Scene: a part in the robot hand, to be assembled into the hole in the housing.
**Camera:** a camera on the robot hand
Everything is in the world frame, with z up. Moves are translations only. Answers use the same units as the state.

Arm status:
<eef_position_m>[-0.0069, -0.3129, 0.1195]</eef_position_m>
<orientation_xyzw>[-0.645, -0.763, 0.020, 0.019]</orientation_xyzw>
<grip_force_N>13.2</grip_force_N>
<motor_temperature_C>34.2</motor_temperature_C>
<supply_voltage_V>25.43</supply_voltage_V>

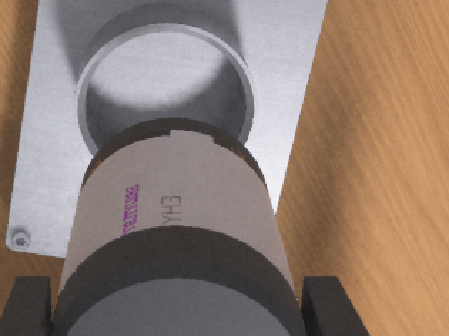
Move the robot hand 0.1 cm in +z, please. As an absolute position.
[-0.0069, -0.3129, 0.1205]
